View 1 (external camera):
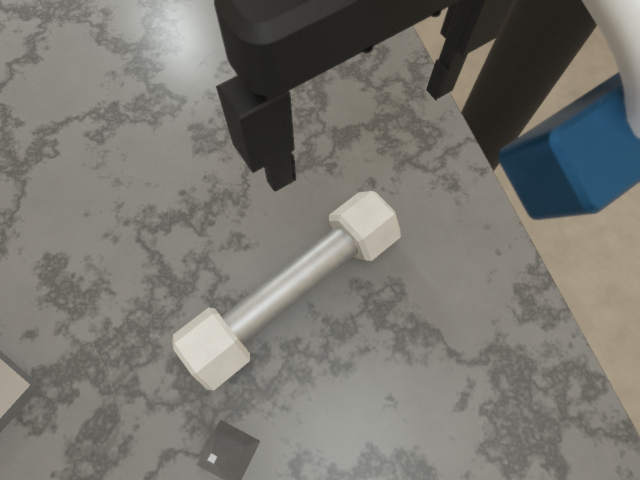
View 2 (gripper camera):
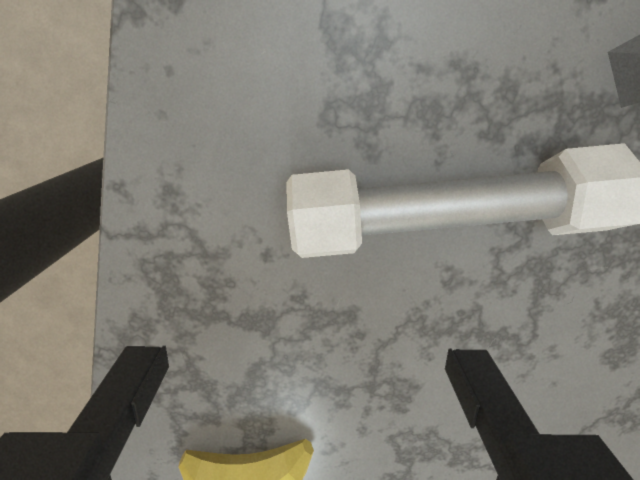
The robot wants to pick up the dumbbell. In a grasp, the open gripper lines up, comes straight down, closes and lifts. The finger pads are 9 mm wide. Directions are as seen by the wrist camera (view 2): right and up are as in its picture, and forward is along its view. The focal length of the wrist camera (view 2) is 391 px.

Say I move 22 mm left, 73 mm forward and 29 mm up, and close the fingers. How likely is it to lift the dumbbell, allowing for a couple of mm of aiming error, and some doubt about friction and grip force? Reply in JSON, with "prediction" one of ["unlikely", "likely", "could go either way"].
{"prediction": "unlikely"}
